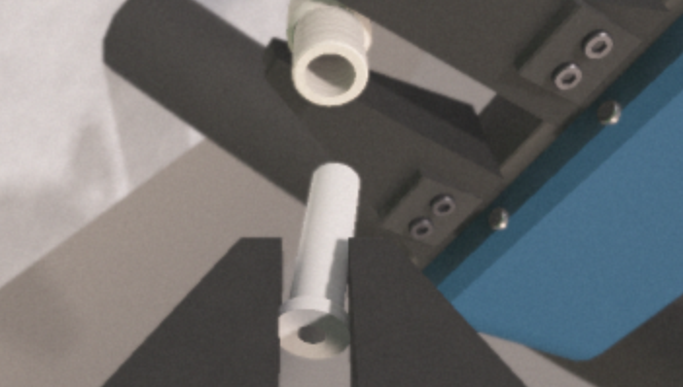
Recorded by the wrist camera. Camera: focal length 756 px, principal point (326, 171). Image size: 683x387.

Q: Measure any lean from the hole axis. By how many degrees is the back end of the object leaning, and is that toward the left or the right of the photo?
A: 7°, toward the left.
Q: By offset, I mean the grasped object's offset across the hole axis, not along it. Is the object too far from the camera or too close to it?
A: Too far from the camera, by 1 mm.
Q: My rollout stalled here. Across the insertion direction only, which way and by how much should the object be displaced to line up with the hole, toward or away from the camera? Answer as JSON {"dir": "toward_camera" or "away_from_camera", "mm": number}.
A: {"dir": "toward_camera", "mm": 1}
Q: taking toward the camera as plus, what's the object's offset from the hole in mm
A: -1 mm
